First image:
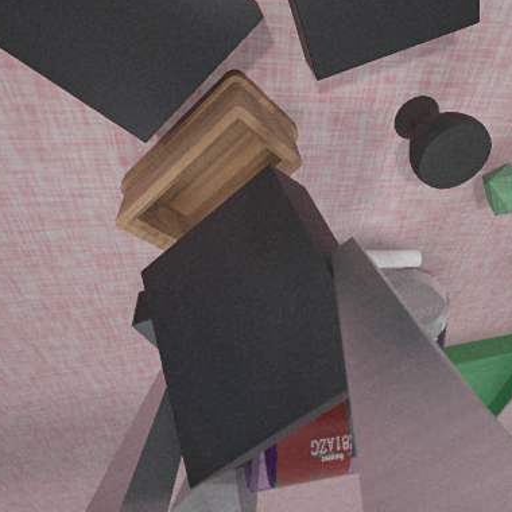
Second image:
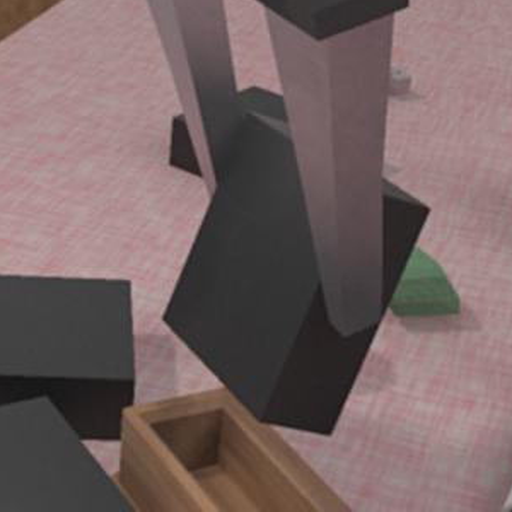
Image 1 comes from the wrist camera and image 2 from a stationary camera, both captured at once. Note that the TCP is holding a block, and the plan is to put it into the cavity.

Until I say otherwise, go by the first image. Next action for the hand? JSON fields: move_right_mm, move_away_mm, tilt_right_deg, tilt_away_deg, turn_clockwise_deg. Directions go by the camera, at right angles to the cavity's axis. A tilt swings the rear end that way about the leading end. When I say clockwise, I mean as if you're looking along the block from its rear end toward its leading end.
{"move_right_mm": -4.6, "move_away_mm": 2.7, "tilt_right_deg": -17, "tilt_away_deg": -13, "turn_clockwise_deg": -3}
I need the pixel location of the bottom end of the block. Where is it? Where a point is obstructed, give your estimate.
(224, 227)
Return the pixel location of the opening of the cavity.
(208, 193)
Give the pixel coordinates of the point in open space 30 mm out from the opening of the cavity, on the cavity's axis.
(206, 263)
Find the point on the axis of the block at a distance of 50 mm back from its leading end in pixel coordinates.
(300, 416)
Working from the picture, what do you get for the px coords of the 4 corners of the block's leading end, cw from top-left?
(140, 271), (269, 162), (304, 186), (189, 278)
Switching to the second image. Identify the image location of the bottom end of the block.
(241, 375)
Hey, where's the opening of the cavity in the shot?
(238, 466)
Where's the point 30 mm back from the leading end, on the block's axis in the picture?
(295, 249)
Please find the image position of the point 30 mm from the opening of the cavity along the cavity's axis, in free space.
(250, 344)
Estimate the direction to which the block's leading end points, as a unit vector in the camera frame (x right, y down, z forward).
[-0.36, 0.92, 0.17]
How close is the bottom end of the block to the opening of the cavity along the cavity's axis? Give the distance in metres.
0.019 m
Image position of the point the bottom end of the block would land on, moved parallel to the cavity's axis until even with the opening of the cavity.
(234, 452)
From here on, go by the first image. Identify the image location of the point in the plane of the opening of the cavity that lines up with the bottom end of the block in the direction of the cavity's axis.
(223, 186)
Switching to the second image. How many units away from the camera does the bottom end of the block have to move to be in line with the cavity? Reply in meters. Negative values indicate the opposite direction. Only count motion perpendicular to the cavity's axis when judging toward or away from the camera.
-0.005
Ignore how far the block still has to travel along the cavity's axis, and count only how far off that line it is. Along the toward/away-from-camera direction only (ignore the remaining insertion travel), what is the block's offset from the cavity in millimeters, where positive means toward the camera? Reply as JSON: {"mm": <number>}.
{"mm": -5}
